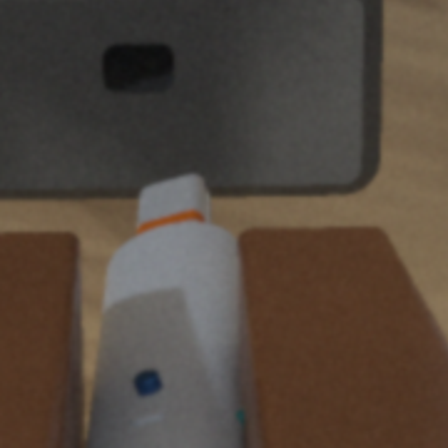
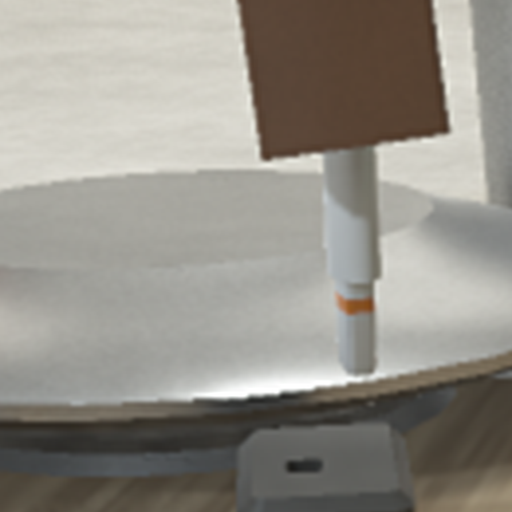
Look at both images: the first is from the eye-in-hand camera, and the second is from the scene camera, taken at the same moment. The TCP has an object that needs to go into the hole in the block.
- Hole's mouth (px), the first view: (138, 68)
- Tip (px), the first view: (176, 195)
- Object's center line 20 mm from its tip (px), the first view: (169, 335)
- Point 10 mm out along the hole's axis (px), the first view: (137, 120)
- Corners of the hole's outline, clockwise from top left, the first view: (101, 44), (174, 42), (174, 92), (103, 93)
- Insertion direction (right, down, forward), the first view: [0.00, -0.27, 0.96]
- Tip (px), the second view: (358, 372)
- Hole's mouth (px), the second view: (304, 466)
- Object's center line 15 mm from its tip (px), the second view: (352, 229)
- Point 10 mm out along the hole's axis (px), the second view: (300, 370)
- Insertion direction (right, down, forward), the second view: [0.03, 0.99, 0.17]
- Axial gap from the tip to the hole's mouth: 0.90 cm
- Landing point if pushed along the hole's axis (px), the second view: (361, 456)
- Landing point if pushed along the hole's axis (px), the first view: (174, 144)
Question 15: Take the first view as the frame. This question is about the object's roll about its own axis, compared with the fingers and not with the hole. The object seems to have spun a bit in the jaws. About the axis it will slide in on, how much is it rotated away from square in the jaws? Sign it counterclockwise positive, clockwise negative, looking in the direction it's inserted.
17°
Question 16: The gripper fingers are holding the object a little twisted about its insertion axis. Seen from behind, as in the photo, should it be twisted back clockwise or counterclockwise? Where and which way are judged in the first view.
Clockwise
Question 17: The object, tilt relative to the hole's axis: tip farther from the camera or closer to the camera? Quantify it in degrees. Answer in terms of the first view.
0 deg
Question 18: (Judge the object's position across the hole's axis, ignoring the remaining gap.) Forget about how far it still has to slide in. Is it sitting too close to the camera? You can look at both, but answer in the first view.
No
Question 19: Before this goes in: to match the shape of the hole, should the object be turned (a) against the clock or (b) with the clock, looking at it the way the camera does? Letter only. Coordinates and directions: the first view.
b
